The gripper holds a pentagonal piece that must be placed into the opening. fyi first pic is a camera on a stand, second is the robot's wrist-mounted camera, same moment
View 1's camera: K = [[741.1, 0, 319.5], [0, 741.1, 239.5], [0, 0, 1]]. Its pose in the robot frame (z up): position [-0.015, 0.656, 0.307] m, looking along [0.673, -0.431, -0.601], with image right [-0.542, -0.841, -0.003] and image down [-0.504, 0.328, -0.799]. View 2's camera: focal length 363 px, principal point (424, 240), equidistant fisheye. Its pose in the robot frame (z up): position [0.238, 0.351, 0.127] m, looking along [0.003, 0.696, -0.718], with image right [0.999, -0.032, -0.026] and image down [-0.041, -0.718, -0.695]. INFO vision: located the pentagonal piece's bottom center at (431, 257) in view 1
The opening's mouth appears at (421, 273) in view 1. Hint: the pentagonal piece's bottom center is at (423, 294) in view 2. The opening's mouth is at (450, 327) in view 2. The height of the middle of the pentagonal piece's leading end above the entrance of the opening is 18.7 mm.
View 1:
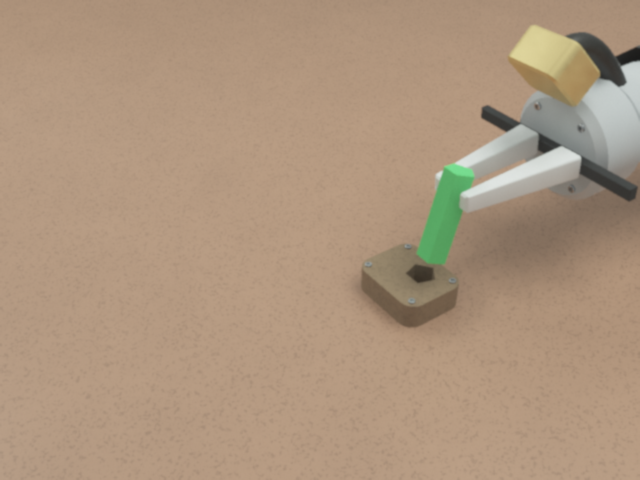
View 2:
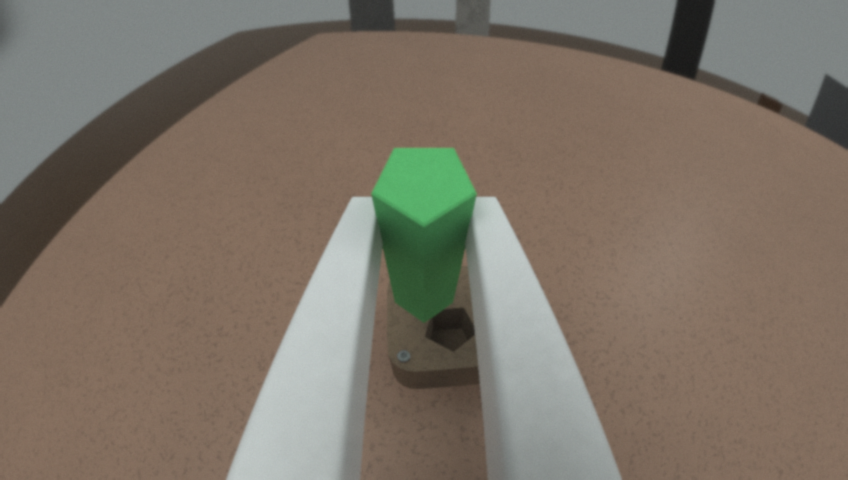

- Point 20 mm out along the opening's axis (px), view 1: (424, 247)
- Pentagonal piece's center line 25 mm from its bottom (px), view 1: (443, 220)
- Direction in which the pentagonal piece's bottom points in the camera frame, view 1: [-0.21, 0.87, 0.45]
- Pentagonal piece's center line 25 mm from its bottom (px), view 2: (423, 259)
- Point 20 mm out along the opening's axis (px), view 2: (452, 294)
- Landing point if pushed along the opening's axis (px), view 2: (425, 325)
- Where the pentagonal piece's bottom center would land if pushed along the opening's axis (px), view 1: (428, 282)
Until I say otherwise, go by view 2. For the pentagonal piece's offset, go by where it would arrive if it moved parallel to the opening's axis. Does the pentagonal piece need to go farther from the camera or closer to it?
Closer to the camera, by 0.8 mm.
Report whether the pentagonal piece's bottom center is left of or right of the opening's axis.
Left
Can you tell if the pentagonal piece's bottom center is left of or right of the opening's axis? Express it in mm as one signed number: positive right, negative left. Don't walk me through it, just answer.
-8.8
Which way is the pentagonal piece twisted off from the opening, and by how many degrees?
Clockwise, 4°
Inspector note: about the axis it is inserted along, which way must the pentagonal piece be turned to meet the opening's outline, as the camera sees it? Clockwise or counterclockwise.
counterclockwise
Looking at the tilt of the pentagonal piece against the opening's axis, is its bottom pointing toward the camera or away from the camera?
Away
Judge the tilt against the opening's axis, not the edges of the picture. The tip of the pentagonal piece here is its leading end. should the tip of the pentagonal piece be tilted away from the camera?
no
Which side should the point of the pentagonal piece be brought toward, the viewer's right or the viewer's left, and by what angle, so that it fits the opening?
The viewer's right, 2°
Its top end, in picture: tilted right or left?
right
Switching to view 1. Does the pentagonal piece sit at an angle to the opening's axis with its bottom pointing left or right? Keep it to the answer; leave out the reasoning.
Left
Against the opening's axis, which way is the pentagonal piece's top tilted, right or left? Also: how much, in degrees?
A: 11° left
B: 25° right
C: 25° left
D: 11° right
D
